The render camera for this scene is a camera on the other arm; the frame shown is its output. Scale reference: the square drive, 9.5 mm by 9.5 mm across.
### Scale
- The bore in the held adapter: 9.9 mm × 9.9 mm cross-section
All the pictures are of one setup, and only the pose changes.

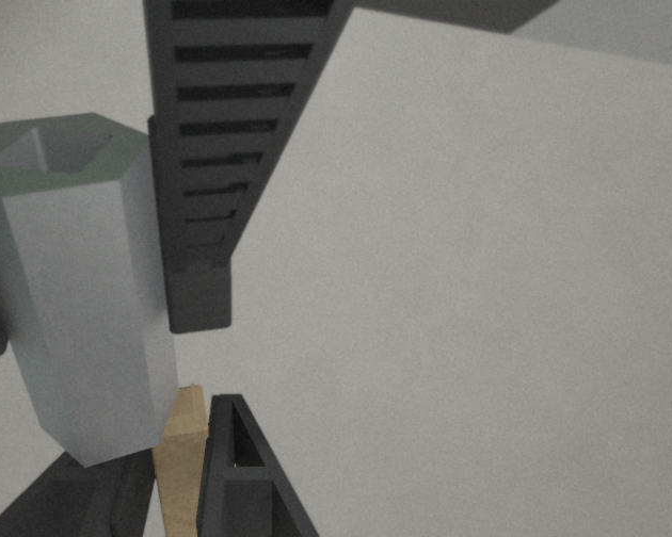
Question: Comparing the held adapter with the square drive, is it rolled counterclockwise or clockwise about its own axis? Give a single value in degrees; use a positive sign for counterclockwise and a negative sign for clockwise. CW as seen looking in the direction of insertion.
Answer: -20.5

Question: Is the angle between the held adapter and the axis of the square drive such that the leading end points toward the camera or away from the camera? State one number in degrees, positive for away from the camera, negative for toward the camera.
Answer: 0.0
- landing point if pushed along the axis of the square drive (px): (113, 413)
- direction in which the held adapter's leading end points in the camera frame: [-0.03, 0.79, 0.61]
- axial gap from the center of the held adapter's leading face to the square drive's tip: 1.1 mm

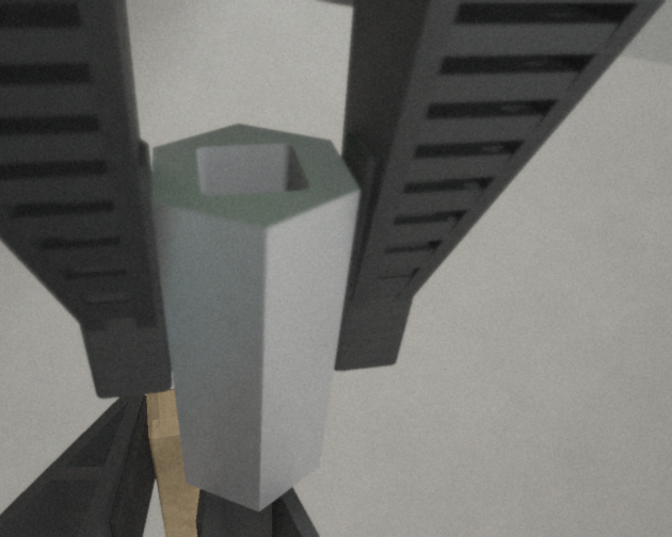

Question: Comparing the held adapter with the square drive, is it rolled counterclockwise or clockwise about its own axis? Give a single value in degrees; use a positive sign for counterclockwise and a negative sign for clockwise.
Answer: -3.6

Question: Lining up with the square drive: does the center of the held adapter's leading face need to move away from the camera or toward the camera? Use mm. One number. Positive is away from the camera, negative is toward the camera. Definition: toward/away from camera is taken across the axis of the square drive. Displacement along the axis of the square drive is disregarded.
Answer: 11.0

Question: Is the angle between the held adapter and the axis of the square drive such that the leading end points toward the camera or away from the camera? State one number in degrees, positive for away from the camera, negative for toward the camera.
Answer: 0.0
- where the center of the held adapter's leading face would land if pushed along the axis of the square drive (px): (248, 455)
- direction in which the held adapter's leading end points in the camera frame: [-0.02, 0.79, 0.61]
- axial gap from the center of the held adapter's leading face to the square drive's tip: 3.3 mm

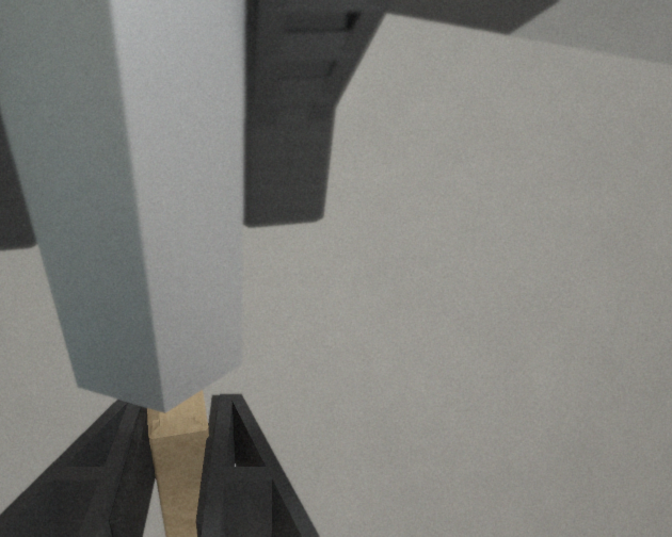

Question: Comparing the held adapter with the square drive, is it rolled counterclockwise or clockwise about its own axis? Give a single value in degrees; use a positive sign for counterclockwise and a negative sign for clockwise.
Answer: 0.0

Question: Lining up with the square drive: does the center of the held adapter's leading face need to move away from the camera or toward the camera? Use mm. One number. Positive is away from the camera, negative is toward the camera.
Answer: 9.7

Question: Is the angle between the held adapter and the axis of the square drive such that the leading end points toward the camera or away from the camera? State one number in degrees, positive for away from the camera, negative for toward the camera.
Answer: 0.0
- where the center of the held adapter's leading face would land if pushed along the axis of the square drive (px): (173, 455)
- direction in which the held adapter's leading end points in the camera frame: [-0.03, 0.79, 0.61]
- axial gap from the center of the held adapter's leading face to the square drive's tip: 23.6 mm

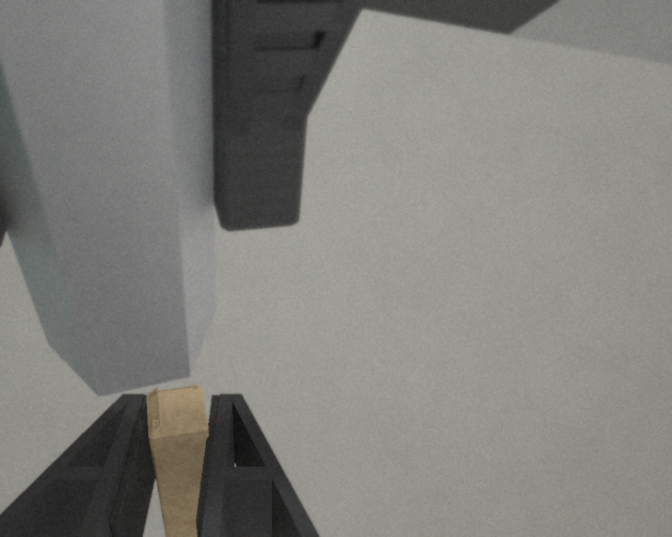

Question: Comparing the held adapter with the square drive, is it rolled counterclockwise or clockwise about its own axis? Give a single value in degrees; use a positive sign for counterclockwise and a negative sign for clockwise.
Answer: -24.7

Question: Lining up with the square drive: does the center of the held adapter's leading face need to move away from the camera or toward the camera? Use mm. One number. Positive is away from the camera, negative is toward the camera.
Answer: 4.6

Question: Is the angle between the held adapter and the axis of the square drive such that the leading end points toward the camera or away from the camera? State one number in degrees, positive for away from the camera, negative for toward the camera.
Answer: 7.0
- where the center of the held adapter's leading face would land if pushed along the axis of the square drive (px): (151, 430)
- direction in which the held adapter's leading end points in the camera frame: [-0.06, 0.71, 0.70]
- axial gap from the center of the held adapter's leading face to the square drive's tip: 21.8 mm

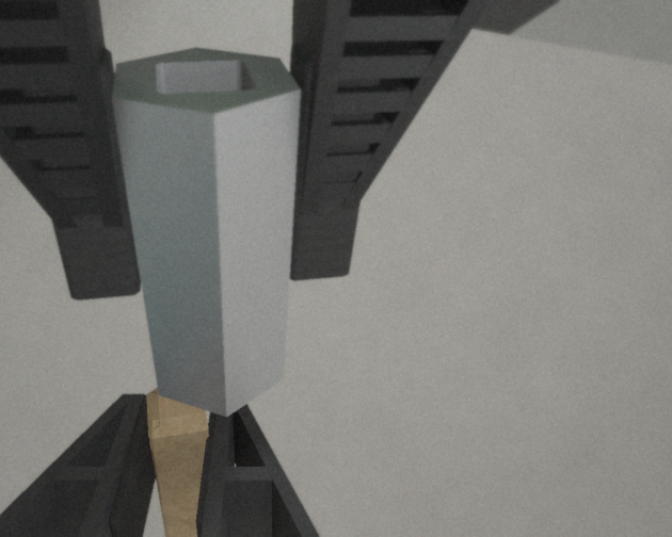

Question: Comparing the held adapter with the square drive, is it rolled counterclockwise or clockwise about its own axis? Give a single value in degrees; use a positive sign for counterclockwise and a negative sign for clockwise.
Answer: -1.9

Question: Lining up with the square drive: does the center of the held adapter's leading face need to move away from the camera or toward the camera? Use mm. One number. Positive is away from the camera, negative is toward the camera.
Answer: -0.4

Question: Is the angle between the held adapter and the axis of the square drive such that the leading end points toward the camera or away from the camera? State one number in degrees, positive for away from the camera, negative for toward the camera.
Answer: 0.0
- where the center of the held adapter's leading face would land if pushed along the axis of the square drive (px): (219, 396)
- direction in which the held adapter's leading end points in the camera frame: [-0.02, 0.79, 0.61]
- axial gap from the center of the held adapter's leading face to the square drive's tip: 8.3 mm

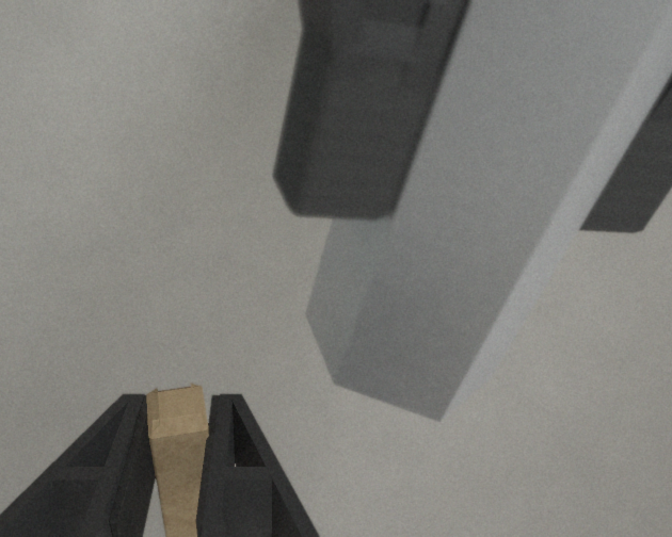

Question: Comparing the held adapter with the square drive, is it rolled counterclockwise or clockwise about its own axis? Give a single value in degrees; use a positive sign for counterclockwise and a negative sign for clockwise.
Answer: 0.0

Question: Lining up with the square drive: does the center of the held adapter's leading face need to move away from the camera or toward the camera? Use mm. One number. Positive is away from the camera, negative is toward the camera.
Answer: 12.8

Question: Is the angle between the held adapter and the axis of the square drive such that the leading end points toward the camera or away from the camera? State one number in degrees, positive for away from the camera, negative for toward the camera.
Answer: -3.1
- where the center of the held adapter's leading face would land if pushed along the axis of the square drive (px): (360, 483)
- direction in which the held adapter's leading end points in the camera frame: [-0.18, 0.81, 0.56]
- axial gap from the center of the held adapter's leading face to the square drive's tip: 28.0 mm

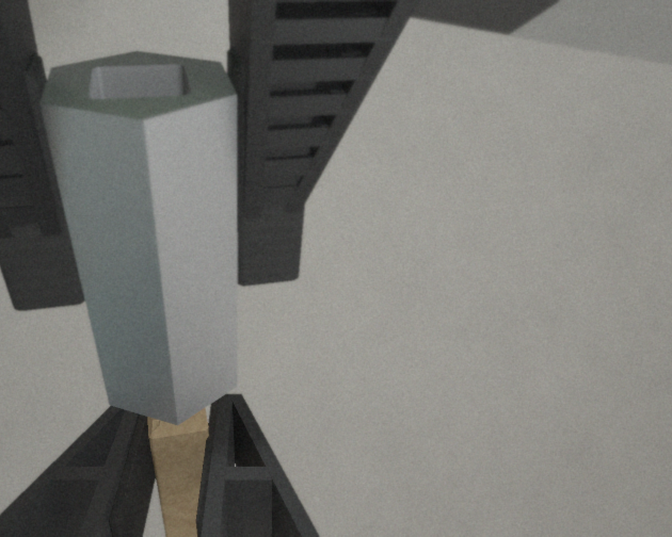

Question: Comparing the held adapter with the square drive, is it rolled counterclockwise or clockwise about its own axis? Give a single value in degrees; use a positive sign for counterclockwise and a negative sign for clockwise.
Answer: 0.0

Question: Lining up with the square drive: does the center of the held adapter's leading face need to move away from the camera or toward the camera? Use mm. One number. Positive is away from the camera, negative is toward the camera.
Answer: 0.0

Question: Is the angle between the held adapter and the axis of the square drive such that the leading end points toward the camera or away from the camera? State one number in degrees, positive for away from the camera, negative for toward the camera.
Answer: 0.0
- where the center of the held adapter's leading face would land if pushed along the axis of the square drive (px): (175, 402)
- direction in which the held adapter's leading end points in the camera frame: [-0.03, 0.79, 0.61]
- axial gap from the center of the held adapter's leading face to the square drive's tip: 8.1 mm

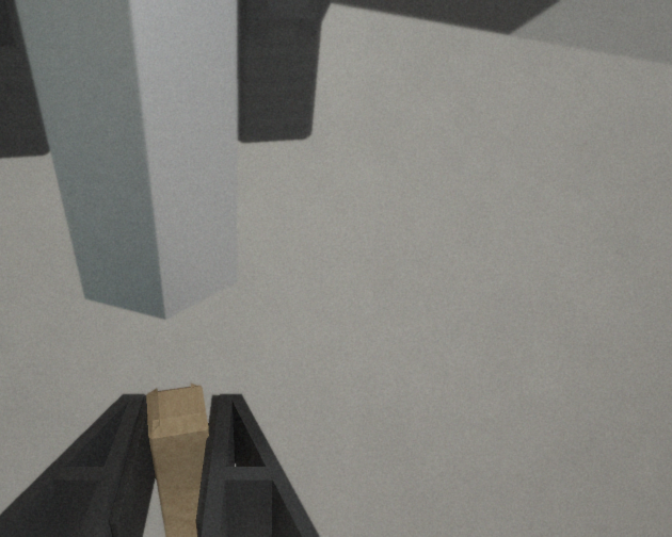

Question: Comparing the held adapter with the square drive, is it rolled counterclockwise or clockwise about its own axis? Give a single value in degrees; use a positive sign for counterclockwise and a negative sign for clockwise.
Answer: 0.0

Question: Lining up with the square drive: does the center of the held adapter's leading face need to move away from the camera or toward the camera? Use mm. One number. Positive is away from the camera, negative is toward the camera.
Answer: 0.0

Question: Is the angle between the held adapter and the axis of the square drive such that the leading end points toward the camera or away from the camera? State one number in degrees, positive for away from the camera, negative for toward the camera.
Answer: 0.6
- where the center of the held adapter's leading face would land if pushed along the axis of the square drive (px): (175, 403)
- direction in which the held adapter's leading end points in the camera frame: [-0.03, 0.79, 0.62]
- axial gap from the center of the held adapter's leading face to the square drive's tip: 28.2 mm
